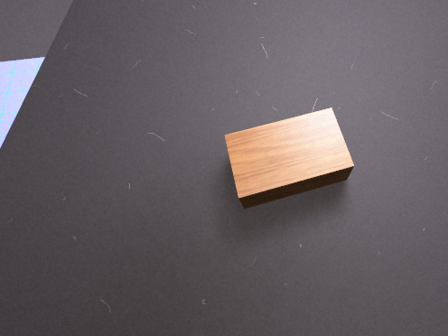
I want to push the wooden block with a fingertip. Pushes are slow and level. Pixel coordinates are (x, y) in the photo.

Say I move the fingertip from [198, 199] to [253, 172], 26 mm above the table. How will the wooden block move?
It slides along with almost no turn.
